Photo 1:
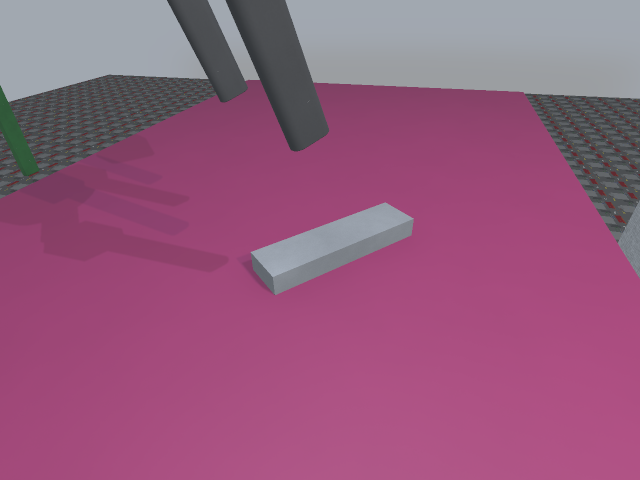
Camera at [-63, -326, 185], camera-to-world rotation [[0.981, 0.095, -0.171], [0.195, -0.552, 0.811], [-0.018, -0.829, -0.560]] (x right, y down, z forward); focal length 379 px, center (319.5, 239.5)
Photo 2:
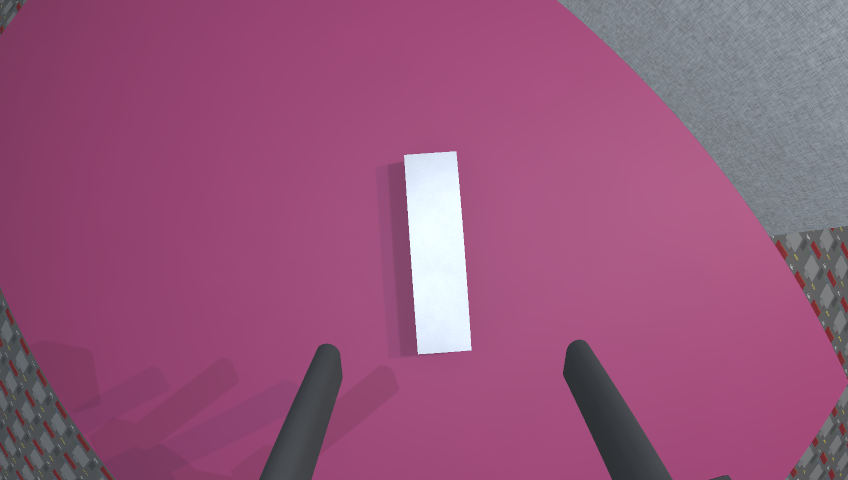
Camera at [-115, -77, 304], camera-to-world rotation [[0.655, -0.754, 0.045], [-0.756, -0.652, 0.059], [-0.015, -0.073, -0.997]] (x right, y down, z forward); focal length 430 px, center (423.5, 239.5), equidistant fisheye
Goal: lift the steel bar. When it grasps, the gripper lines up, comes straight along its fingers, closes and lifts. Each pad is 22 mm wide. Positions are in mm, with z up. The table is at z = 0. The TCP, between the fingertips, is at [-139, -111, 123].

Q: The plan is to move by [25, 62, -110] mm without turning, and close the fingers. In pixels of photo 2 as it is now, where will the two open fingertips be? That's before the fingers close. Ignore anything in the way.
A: [330, 243] and [471, 242]

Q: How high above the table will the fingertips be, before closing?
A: 13 mm

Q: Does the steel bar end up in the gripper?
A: Yes
